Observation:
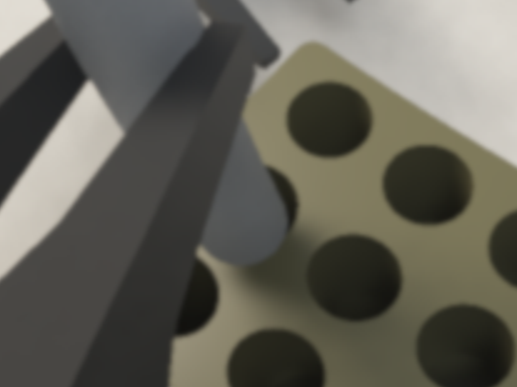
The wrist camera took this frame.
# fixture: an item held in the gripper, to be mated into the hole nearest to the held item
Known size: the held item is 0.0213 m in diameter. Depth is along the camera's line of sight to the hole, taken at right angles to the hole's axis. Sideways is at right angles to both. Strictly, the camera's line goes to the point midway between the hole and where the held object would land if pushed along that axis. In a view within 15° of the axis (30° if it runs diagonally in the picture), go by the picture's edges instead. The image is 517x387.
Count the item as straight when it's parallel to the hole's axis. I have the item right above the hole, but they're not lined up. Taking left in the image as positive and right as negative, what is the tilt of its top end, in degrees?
2°
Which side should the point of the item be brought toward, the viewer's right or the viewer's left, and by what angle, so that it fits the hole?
The viewer's left, 2°
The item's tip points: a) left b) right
b
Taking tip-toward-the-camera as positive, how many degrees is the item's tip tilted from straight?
2 degrees
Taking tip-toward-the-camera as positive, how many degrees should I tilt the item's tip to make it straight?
-2 degrees
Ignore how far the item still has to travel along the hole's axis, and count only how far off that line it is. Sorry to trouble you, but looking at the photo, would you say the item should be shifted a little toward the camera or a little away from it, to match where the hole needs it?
away
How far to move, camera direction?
7.7 mm away from the camera.
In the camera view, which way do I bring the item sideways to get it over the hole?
To the right
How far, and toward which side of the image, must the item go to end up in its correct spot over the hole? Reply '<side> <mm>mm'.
right 4.5mm
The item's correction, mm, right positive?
4.5 mm
